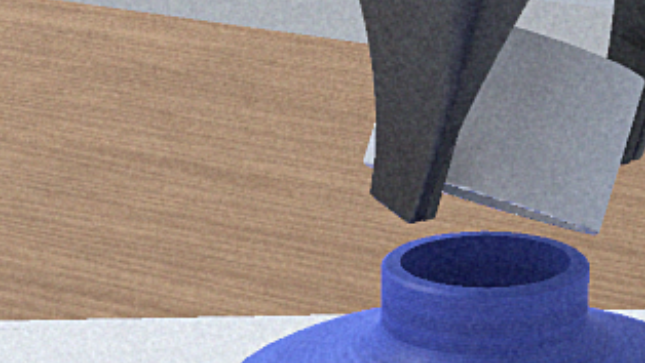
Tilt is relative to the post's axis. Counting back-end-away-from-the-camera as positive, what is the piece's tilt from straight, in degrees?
18 degrees

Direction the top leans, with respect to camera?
Away from the camera.

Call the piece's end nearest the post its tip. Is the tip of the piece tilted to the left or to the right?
The tip is tilted to the left.

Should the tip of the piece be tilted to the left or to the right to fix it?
The tip should be tilted to the right.

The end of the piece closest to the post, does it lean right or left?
It leans left.

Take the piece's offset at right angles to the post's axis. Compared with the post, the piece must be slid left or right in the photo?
Right

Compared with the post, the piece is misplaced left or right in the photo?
Left
